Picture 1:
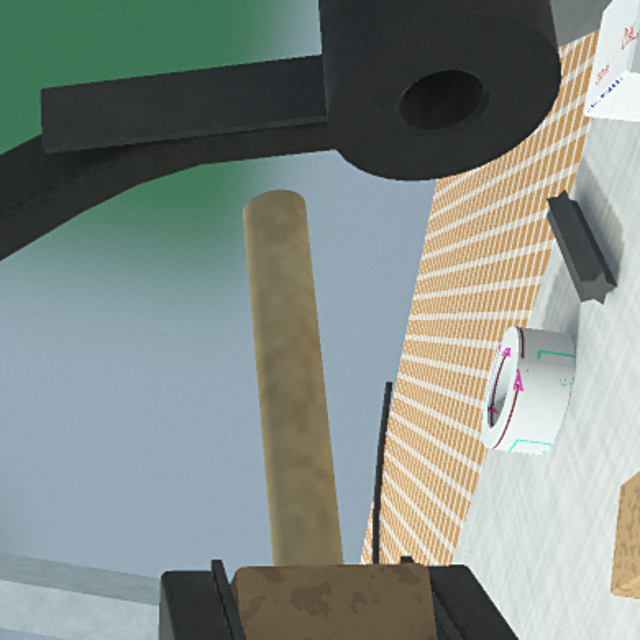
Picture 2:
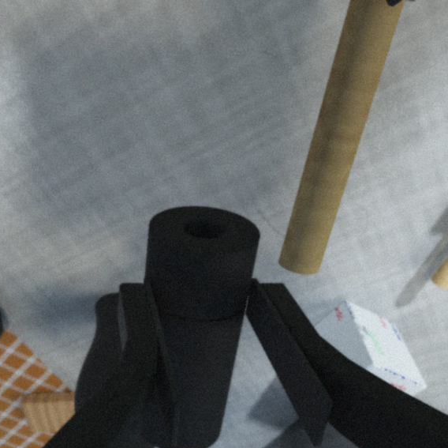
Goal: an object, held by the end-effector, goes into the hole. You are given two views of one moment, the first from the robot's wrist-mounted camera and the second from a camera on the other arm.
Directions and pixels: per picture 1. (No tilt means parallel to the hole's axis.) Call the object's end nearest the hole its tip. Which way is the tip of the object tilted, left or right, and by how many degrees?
Left, 1.8 degrees

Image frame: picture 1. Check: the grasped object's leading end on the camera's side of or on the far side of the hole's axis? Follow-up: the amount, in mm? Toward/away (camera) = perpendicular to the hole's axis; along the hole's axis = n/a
Far side, 9.3 mm

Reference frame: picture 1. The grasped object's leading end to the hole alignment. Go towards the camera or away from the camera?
Towards

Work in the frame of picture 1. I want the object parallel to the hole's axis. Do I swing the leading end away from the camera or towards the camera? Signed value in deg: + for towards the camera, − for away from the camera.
-3.8

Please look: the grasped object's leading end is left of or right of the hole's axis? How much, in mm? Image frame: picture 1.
Left, 15.1 mm
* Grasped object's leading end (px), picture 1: (274, 209)
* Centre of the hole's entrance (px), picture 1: (441, 105)
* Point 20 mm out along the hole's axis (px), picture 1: (465, 303)
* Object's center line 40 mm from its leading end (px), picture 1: (312, 608)
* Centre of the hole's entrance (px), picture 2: (203, 228)
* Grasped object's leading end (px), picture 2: (298, 265)
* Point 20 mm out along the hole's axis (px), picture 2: (220, 111)
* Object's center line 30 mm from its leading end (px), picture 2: (360, 54)
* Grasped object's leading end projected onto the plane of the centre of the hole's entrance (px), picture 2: (298, 267)
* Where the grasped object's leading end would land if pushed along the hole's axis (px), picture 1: (273, 206)

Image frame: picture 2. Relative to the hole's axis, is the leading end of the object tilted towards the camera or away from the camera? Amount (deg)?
Towards, 3.4°

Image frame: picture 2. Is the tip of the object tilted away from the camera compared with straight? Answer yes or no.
no
